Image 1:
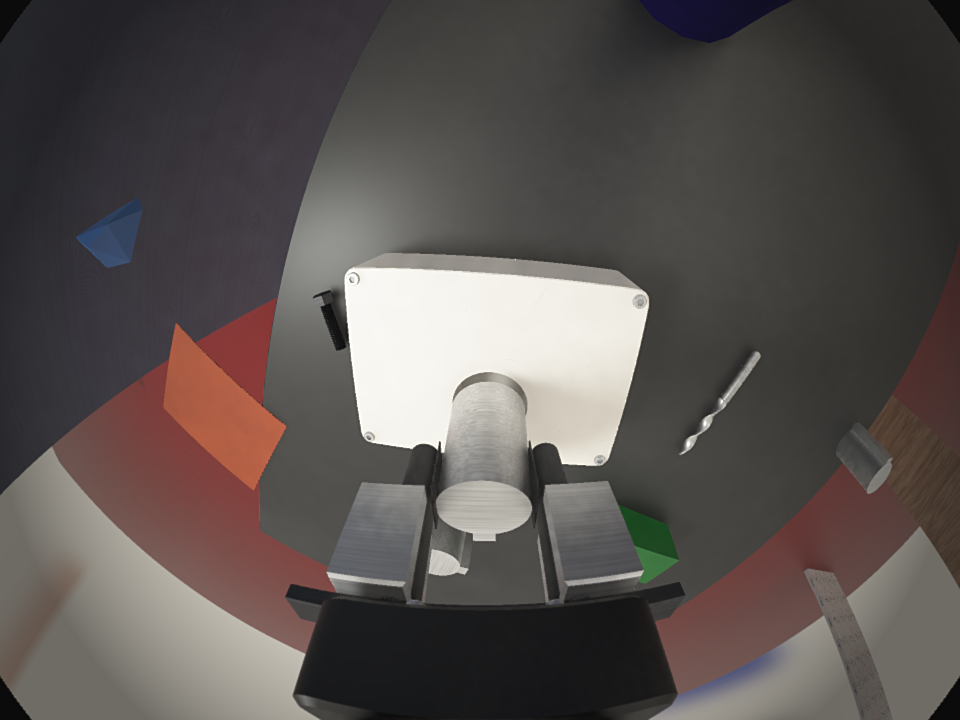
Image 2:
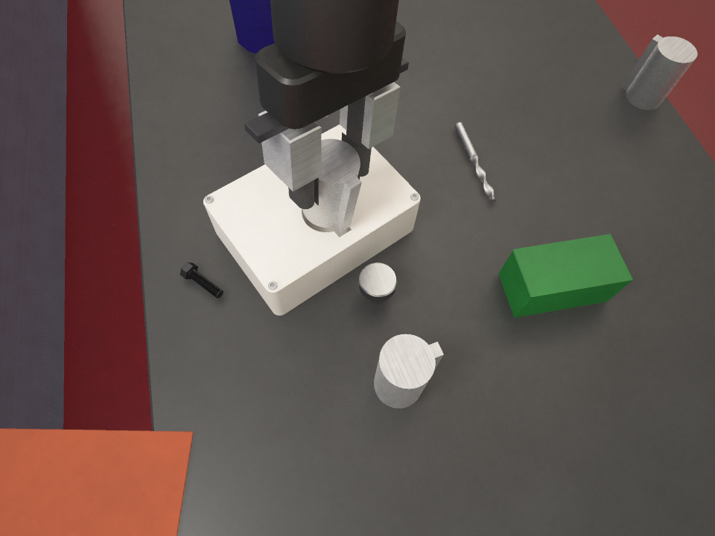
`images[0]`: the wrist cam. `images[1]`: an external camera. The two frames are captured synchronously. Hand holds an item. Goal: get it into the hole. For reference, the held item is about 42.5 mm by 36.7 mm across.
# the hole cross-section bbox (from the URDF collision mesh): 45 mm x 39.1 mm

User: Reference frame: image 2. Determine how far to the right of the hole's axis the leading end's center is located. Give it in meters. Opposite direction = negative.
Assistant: -0.0003
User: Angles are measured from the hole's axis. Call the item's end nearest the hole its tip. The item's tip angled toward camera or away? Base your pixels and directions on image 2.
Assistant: away
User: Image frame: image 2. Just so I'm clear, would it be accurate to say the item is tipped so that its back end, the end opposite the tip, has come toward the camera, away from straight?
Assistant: Yes
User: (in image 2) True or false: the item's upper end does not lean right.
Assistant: false
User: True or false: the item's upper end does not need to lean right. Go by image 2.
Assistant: true
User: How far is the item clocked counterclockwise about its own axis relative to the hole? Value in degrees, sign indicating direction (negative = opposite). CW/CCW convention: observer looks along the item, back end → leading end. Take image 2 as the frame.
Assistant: 4
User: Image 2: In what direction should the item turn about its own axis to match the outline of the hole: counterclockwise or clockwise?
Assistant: clockwise
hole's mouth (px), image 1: (489, 405)
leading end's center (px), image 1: (488, 411)
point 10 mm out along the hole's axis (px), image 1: (488, 416)
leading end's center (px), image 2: (325, 207)
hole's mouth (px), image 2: (326, 211)
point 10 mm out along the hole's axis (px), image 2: (326, 204)
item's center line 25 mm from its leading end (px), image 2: (328, 189)
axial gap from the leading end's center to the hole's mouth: 0.0058 m
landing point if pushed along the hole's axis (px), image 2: (326, 211)
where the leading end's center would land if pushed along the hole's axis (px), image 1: (489, 405)
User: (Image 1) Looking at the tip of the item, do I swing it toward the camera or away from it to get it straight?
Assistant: Away
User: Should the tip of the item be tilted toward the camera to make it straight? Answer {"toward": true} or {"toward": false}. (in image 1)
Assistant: {"toward": false}
